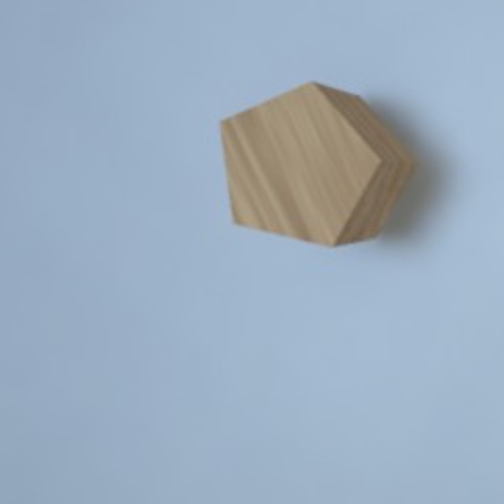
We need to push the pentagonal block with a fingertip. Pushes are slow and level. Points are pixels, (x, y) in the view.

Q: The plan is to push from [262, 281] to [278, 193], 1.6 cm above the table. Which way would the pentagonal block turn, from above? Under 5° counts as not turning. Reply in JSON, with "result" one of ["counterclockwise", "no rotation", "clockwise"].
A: {"result": "clockwise"}
